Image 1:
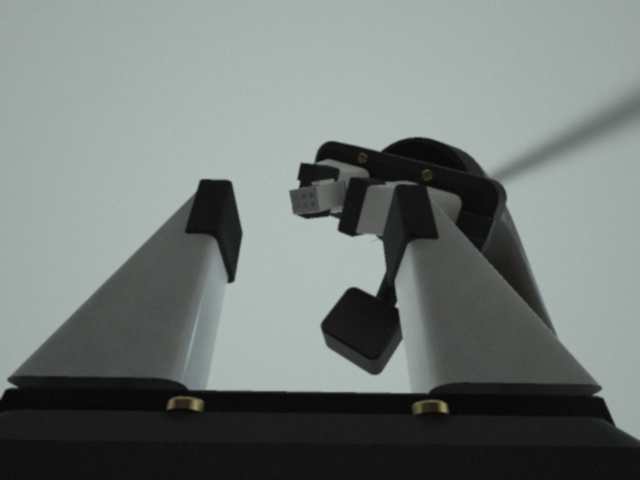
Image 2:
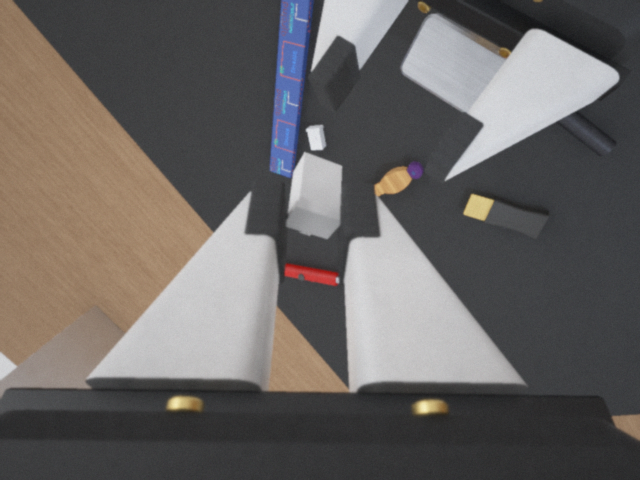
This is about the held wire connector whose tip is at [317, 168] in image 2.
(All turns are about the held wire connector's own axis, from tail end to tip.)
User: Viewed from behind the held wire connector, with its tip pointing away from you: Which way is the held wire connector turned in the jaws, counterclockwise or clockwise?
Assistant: clockwise
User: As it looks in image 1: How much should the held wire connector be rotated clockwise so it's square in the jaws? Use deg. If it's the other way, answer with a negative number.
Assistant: 23
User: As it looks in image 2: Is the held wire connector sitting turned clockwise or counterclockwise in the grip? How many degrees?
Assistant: 23° clockwise
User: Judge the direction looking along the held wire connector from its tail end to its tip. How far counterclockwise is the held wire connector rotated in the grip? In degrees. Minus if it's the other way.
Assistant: -23
